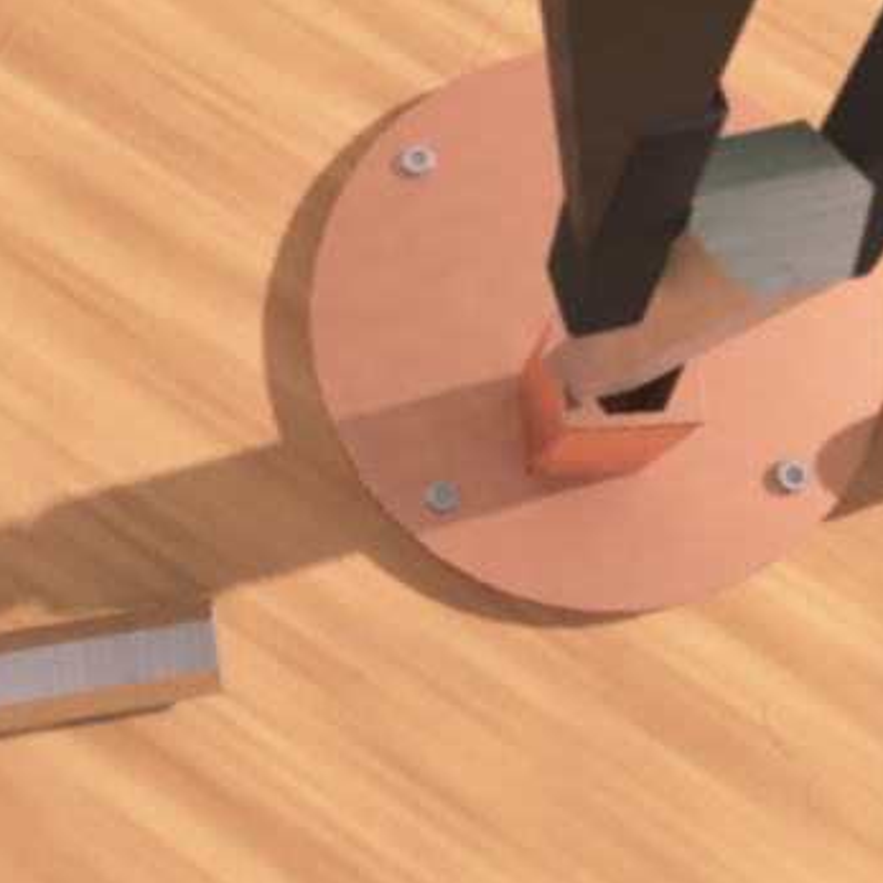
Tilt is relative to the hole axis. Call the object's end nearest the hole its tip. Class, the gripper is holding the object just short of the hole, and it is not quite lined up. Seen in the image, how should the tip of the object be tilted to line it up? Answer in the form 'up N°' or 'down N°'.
down 6°
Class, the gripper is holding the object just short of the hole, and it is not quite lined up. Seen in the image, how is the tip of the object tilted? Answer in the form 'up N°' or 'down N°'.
up 6°
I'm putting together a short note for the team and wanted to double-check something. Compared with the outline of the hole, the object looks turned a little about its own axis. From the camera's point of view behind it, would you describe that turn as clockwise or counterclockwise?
Counterclockwise
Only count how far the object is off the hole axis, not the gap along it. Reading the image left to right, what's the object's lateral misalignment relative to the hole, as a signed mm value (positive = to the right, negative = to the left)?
-5 mm
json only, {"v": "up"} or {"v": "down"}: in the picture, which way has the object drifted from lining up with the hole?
{"v": "up"}
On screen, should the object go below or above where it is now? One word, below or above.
below
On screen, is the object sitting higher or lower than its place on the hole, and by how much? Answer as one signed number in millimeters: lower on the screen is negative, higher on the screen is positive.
+1 mm
